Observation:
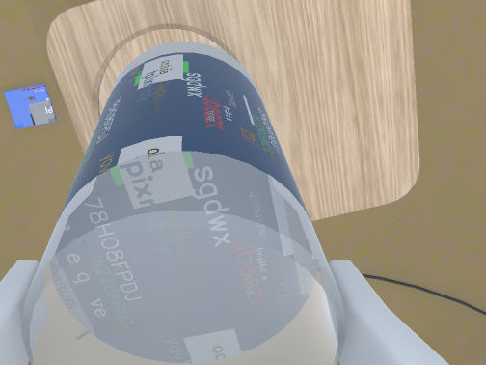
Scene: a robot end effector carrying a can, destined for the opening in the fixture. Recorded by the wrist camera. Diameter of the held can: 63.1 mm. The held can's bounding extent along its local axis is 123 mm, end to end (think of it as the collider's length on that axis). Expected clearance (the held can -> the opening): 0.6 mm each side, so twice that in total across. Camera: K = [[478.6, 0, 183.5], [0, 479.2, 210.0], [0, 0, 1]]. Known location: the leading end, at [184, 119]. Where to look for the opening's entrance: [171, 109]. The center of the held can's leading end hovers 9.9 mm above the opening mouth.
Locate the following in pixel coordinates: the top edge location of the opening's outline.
[171, 29]

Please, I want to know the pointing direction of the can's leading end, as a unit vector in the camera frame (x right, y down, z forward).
[0.00, -0.53, 0.85]

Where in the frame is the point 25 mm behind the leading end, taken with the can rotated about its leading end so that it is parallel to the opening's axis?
[184, 137]

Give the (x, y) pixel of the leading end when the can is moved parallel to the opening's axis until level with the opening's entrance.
[184, 113]

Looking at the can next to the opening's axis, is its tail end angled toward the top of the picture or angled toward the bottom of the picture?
Down

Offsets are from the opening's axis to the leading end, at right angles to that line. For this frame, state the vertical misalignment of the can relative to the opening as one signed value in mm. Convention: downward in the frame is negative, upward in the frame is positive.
-2.1 mm

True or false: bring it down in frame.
False
